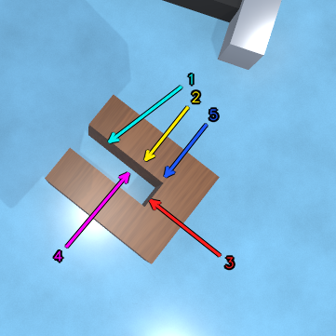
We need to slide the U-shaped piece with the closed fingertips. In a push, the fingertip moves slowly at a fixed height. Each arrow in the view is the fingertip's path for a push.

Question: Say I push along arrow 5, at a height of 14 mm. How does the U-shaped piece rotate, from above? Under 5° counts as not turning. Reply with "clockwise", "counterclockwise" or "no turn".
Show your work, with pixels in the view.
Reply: The push goes from (205, 125) to (165, 175).
In the view, it goes mostly down.
The center of mass is at (133, 183).
The push's line passes right of the center of mass.
Pushing down, right of the center of mass, turns it clockwise.
Answer: clockwise
